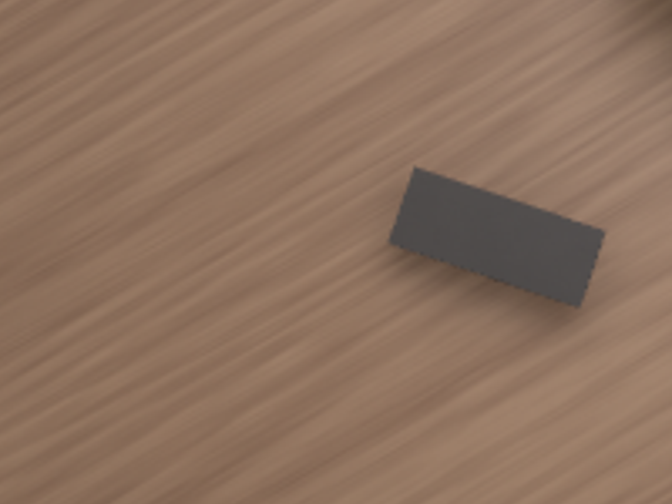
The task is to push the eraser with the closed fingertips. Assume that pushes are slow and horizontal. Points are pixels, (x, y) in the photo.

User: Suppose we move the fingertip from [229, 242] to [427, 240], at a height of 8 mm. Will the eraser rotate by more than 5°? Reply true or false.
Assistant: false
